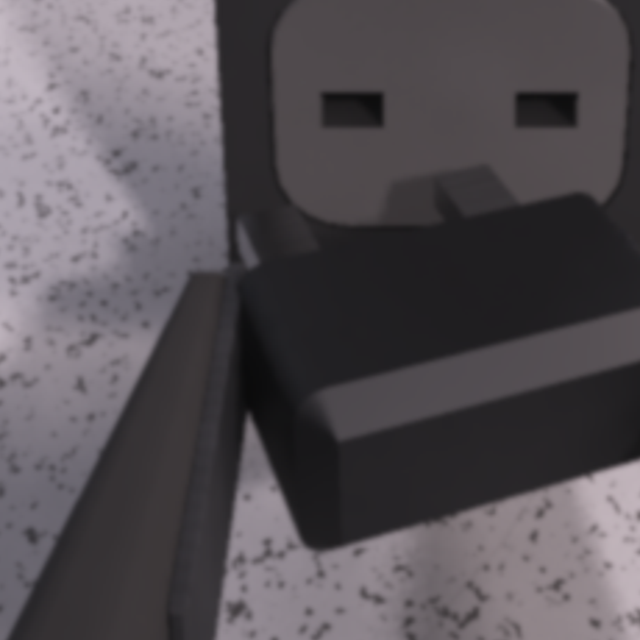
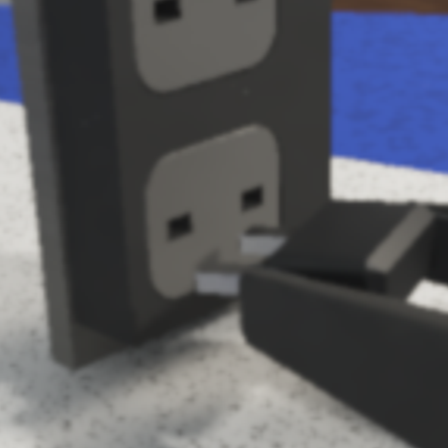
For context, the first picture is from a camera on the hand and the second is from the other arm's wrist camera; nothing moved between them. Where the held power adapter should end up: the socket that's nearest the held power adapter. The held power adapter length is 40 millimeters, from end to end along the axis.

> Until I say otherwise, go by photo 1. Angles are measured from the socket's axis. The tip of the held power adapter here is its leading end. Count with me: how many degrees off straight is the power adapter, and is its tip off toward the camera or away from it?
4.3 degrees, away from the camera.

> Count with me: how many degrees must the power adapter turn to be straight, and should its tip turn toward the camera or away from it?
4.3 degrees, toward the camera.

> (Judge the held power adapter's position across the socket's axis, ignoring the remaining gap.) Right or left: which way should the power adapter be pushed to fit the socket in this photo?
It should be pushed to the right.

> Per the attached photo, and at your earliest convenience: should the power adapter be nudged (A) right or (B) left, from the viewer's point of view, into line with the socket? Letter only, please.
A

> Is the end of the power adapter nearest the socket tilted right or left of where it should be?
left

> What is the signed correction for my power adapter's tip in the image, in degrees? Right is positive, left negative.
20.6°

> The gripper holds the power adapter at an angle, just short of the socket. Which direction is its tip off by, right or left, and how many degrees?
Left, 20.6 degrees

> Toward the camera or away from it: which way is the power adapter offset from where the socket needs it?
Away

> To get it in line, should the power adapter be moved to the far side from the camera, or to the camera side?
To the camera side, 4.6 mm.
